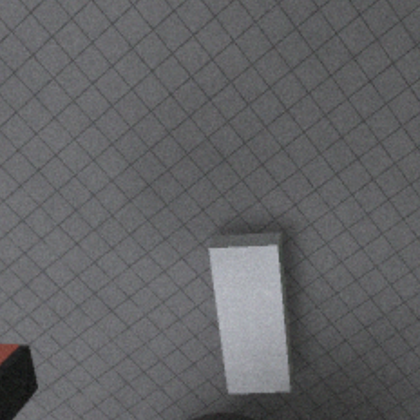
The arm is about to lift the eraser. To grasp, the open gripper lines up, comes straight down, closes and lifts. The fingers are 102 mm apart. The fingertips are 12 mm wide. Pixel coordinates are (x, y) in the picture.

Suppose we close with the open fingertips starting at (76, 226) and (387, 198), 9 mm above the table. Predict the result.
The fingers miss it, and close on air.
